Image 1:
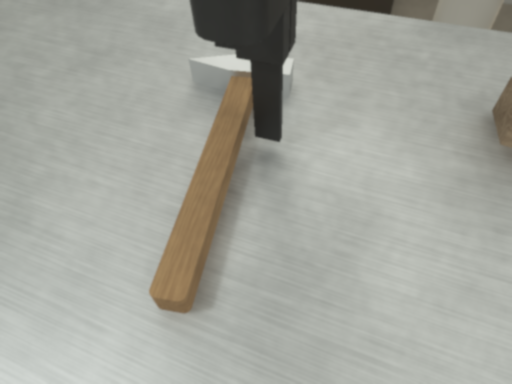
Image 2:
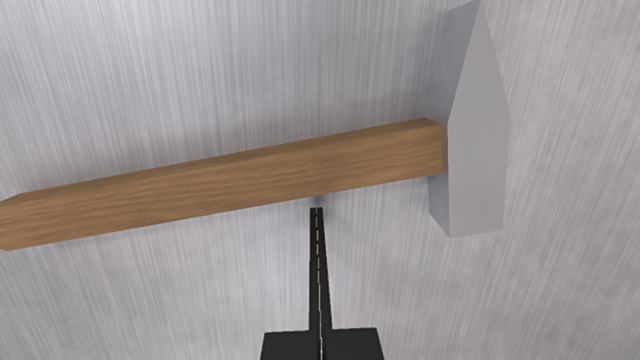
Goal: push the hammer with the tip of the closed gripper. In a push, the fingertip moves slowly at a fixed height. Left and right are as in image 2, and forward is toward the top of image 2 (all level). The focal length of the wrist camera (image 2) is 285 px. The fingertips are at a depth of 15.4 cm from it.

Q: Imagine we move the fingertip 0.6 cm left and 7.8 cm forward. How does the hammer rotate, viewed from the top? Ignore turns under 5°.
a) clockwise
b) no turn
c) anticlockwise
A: a

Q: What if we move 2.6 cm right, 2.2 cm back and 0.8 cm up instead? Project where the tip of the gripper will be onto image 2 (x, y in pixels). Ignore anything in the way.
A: (364, 267)

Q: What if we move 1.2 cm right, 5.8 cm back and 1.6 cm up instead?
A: (338, 329)
